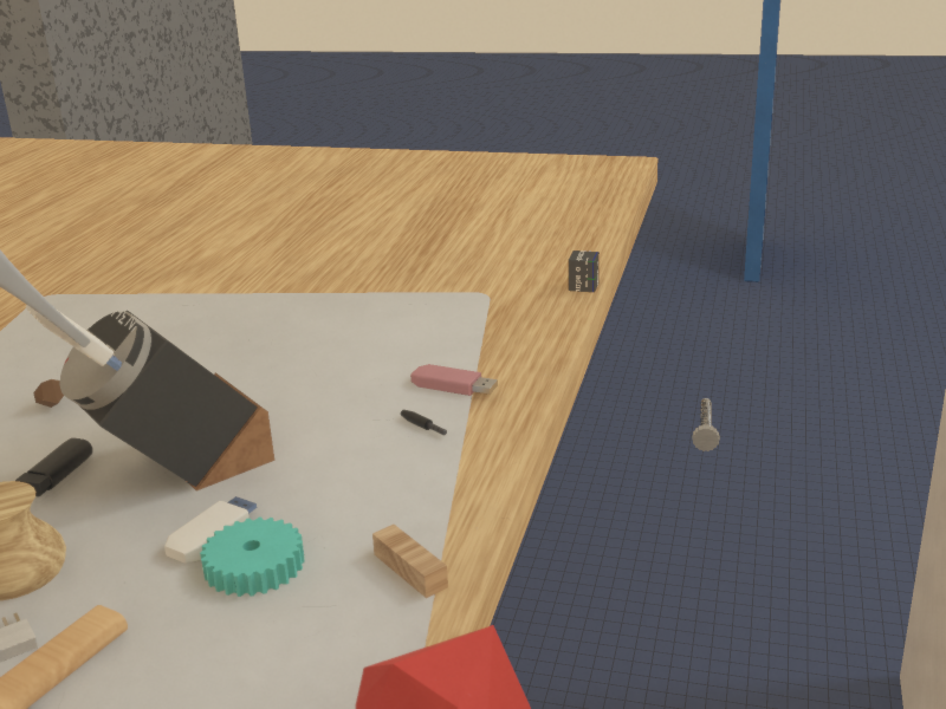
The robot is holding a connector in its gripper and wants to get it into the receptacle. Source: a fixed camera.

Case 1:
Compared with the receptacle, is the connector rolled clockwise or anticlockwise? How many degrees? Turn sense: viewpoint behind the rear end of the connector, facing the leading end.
clockwise, 1°

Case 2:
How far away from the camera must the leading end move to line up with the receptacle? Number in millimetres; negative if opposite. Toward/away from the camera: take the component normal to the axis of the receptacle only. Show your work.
Leading end at [115, 362], receptacle at [107, 352]
Gap along the axis ≈ 1.8 mm
Pushed straight in, it lands at [118, 364]
Its miss has a component of 16.0 px nearer to the camera
Scale that way ≈ 1.0 px/mm
Offset = 16.0 / 1.0 = 16.0 mm
Final answer: 16.0

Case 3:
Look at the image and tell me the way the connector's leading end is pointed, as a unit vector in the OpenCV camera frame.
[0.53, 0.52, 0.67]
